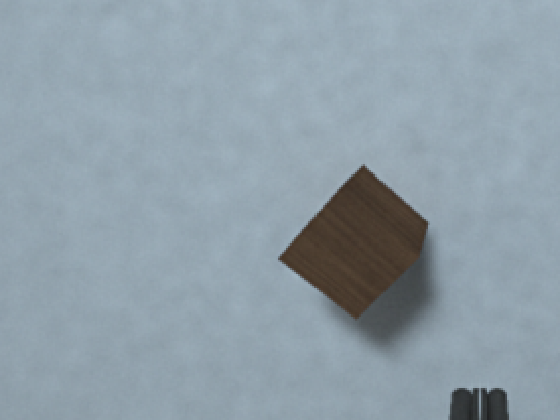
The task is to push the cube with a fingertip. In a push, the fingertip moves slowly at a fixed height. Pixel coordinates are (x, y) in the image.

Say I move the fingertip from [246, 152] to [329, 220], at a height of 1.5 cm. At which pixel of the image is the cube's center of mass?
[359, 239]

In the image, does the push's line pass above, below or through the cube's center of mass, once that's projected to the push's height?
Through it

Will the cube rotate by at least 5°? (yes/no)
no
